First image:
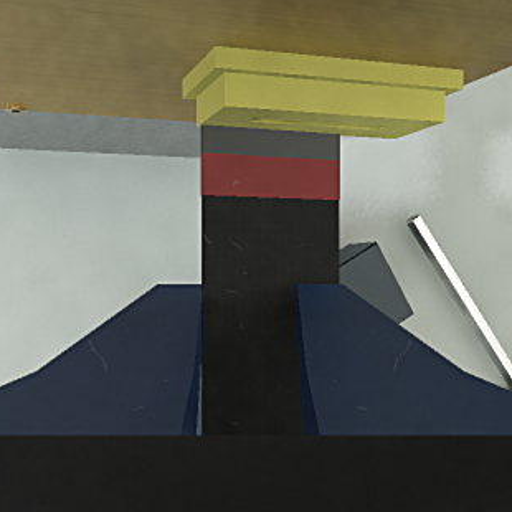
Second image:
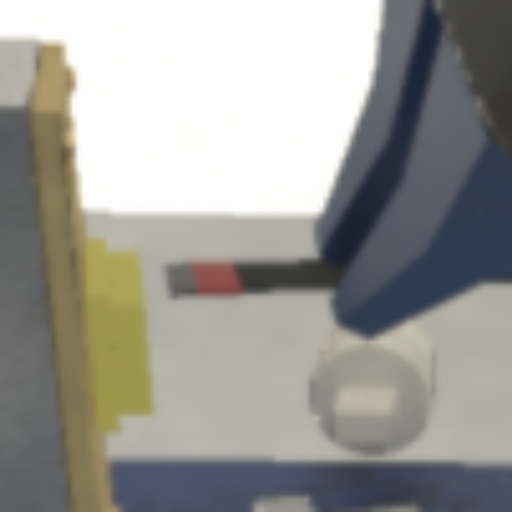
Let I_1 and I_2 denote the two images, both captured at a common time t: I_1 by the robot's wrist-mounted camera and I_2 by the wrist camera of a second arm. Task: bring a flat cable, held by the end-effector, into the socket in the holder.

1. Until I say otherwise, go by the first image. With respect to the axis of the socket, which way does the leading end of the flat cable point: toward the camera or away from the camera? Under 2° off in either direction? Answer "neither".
neither
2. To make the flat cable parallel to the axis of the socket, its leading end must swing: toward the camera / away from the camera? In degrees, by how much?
0°
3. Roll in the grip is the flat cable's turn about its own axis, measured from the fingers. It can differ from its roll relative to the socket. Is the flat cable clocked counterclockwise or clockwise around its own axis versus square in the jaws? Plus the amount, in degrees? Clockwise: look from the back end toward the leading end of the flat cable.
clockwise, 20°
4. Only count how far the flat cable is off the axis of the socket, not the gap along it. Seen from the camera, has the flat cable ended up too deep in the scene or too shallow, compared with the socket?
Too shallow
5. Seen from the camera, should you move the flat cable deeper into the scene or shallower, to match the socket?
Deeper
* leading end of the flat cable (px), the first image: (272, 130)
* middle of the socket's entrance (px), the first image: (318, 124)
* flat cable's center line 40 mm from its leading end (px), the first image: (272, 400)
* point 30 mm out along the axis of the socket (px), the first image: (318, 305)
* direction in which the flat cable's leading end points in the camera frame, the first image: [0.00, -1.00, -0.01]
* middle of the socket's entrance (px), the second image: (146, 328)
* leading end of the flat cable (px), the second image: (167, 279)
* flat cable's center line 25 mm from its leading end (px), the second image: (336, 273)
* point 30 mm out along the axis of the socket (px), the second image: (339, 320)
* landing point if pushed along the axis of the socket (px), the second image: (142, 280)
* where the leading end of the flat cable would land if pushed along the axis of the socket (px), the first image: (272, 106)
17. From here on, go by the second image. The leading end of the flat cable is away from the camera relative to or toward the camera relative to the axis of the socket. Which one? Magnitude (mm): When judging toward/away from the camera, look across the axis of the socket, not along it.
toward, 14.0 mm
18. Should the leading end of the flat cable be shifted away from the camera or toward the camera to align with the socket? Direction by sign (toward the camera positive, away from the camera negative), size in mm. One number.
-14.0
